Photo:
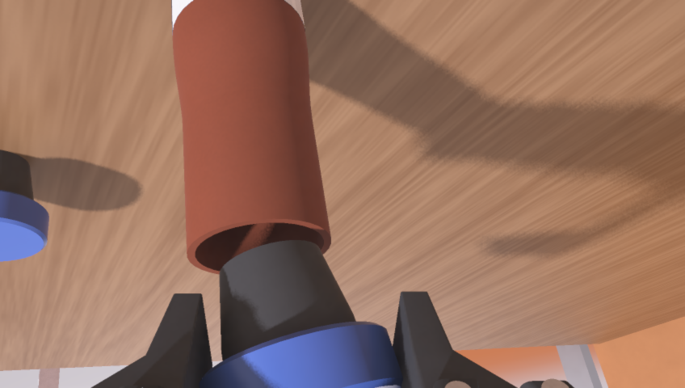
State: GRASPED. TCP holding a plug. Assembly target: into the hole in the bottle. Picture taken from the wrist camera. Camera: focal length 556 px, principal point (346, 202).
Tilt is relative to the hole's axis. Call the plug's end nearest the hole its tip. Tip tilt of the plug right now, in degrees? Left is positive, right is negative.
+8°
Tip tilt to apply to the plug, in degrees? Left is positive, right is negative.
-8°
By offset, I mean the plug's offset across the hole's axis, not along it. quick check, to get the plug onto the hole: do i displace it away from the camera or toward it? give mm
away from the camera, 2 mm
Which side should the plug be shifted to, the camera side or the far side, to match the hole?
The far side, 2 mm.
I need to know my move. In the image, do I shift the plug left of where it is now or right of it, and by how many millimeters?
Left of it, 2 mm
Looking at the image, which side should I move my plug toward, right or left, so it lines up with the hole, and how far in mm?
Left, 2 mm
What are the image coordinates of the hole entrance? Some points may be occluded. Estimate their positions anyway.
(260, 250)
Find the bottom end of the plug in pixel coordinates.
(270, 264)
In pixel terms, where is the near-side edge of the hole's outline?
(257, 223)
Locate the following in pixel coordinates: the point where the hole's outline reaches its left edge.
(195, 257)
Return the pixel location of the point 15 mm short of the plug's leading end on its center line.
(288, 333)
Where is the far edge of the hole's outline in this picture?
(263, 272)
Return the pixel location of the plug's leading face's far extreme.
(272, 281)
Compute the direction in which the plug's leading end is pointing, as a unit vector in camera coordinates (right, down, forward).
[-0.29, -0.86, 0.43]
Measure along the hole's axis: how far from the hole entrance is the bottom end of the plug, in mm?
4 mm
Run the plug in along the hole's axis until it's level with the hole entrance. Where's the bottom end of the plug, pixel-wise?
(268, 245)
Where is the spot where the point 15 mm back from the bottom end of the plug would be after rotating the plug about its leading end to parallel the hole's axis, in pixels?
(278, 335)
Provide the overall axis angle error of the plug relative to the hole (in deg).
8
